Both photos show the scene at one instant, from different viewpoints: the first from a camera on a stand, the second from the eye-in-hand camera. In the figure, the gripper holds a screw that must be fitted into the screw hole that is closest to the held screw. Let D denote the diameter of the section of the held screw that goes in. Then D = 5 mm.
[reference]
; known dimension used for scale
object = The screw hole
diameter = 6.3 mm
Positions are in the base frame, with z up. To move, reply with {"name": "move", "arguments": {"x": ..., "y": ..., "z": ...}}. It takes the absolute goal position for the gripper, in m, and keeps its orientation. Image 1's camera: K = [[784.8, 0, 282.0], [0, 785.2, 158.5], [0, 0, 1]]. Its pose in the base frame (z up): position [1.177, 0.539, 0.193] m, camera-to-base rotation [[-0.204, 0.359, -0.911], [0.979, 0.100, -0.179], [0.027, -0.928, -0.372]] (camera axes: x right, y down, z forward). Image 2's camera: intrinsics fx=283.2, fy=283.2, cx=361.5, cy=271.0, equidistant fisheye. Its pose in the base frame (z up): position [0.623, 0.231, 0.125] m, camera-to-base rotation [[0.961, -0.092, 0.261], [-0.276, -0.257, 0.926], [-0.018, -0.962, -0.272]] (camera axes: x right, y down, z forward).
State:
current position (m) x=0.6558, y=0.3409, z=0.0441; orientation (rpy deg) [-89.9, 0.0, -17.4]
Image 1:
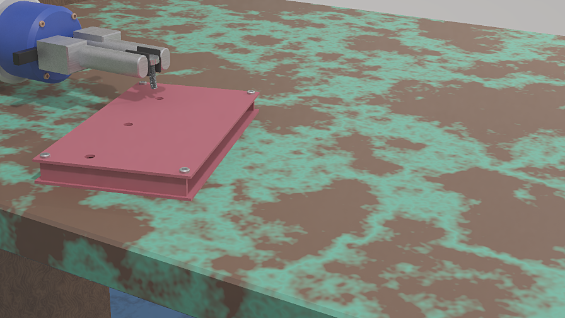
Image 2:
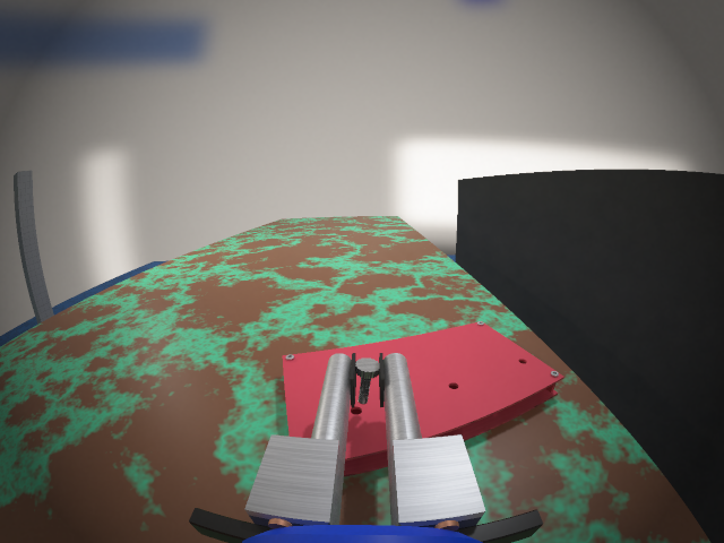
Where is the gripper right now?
x=0.6558, y=0.3409, z=0.0441

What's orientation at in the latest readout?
[-89.9, 0.0, -17.4]
